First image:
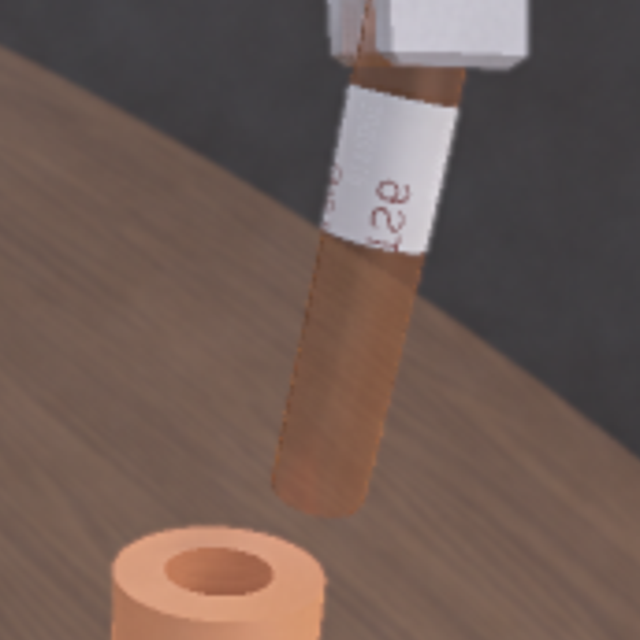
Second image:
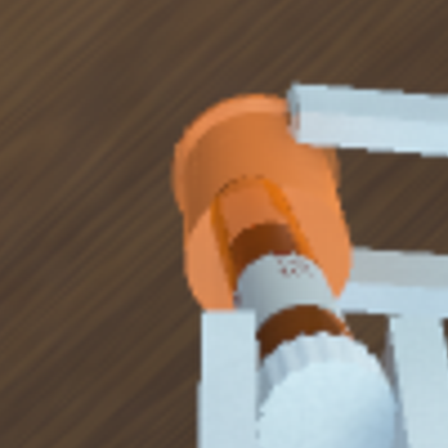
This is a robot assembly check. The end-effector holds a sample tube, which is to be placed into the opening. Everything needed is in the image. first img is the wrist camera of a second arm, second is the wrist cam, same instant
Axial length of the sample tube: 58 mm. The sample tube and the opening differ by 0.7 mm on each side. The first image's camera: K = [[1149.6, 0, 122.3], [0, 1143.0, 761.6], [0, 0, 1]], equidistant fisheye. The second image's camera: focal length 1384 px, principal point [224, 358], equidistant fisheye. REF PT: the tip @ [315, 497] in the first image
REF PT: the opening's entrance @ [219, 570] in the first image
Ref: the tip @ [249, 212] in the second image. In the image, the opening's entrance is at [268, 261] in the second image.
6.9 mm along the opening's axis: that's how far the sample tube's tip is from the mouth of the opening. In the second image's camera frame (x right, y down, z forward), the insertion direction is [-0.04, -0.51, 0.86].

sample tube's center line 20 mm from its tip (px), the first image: [356, 318]
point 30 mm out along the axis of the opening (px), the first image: [233, 286]
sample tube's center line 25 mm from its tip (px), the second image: [276, 285]
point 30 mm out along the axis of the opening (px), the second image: [287, 381]
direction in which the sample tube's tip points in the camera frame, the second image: [-0.10, -0.41, 0.91]
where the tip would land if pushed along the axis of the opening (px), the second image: [246, 189]
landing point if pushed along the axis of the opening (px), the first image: [310, 556]

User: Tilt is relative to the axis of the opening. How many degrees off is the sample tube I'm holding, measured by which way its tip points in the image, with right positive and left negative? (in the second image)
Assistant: -4°

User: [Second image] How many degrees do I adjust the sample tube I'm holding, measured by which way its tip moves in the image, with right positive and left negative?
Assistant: 4°

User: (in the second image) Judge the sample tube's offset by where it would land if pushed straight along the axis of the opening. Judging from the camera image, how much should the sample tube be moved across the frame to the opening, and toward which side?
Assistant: 2 mm toward the right

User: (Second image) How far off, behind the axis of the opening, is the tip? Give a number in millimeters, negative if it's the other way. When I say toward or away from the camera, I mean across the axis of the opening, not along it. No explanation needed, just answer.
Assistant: -11

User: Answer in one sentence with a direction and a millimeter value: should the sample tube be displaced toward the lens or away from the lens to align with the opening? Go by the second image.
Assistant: It should be displaced 11 mm away from the lens.

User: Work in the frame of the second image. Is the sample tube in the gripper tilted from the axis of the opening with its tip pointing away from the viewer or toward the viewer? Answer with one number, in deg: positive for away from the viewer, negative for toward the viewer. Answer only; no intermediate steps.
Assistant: 6

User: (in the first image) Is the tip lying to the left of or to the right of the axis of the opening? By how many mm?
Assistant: 9 mm right
